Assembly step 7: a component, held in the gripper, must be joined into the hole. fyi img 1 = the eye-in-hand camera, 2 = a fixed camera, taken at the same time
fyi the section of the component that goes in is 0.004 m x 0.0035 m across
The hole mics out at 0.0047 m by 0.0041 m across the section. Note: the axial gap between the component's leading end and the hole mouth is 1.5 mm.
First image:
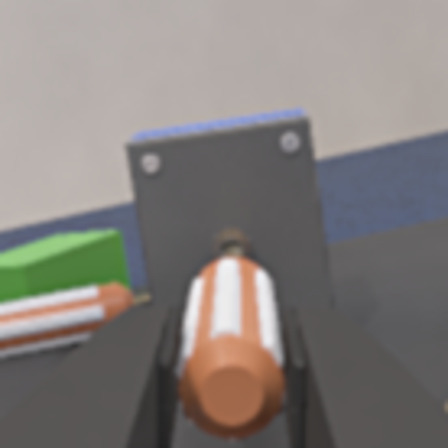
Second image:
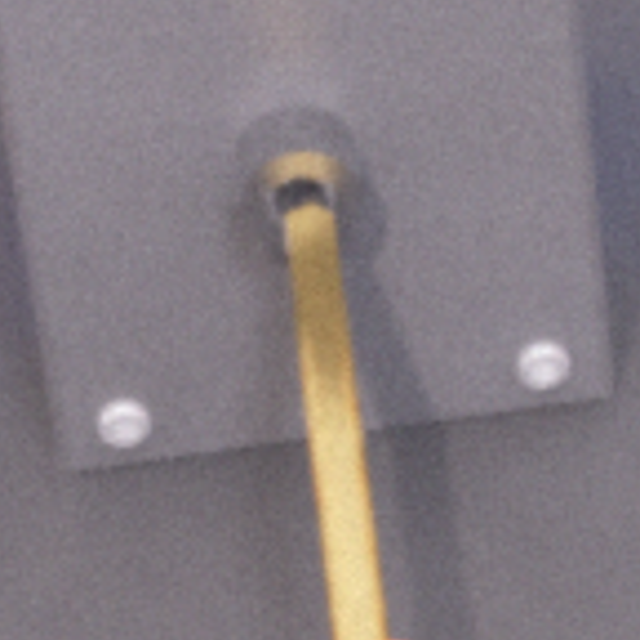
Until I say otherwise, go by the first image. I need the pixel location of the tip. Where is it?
[233, 252]

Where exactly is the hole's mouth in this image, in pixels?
[231, 248]

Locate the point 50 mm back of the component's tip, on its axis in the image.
[233, 291]

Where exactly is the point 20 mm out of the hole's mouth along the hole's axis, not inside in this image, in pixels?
[231, 261]

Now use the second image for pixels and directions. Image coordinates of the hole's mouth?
[301, 202]

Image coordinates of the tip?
[309, 223]

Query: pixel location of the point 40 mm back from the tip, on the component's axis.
[354, 586]

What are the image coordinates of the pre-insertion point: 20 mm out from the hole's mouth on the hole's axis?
[323, 375]

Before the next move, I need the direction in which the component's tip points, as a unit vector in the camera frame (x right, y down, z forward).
[-0.14, -0.55, 0.82]

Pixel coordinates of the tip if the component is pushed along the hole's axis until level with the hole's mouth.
[307, 210]

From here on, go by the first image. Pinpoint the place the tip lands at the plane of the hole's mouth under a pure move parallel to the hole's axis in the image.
[233, 251]

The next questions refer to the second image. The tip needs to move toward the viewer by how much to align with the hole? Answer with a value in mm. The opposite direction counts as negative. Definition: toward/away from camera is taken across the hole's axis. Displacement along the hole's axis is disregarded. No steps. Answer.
0.9

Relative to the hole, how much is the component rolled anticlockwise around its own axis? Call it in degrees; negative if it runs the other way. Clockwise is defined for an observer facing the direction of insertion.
-9
